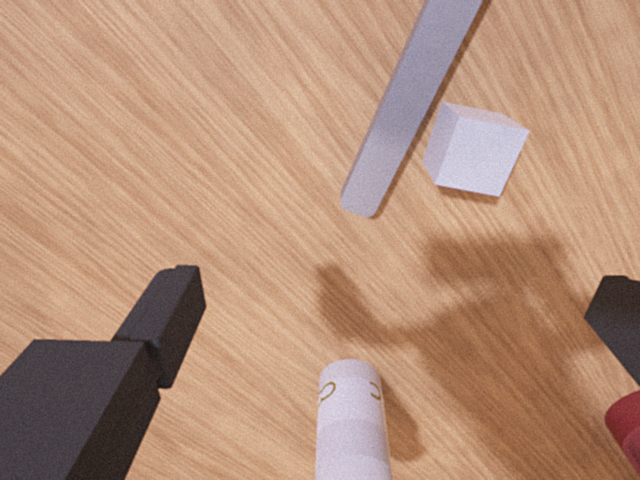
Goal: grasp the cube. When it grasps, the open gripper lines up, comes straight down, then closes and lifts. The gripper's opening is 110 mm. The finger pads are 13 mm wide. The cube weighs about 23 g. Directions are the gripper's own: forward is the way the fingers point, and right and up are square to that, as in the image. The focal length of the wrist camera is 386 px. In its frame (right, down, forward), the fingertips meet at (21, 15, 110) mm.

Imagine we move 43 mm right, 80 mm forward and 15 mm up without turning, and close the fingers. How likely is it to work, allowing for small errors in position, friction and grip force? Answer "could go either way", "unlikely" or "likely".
likely
